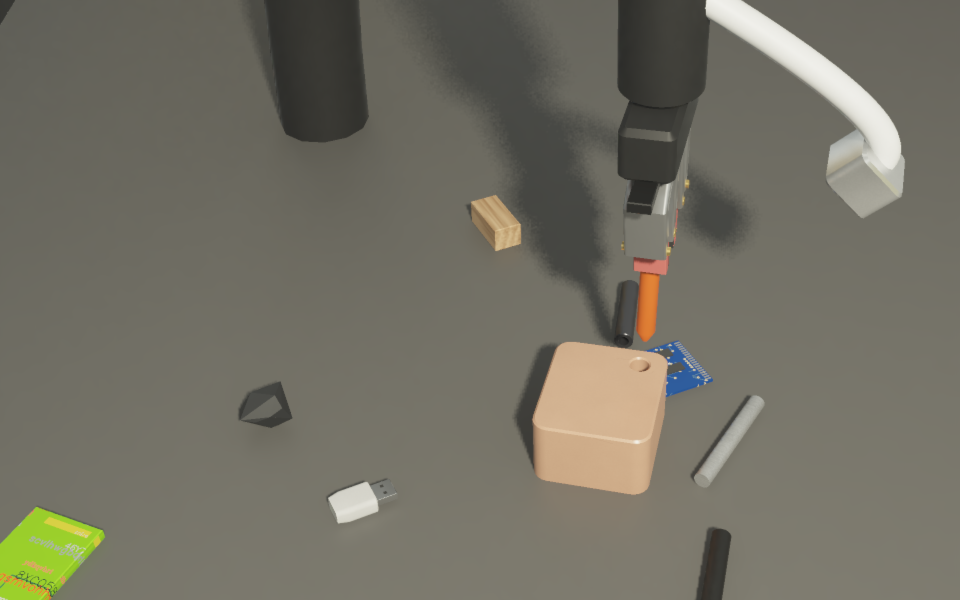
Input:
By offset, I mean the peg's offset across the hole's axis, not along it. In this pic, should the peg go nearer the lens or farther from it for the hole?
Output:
Farther

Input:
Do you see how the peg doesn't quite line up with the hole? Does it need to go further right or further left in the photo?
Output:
It needs to go further left.

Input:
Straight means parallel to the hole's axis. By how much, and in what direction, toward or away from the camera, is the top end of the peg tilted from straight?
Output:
7° away from the camera

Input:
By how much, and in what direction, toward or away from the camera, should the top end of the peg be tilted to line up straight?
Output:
7° toward the camera
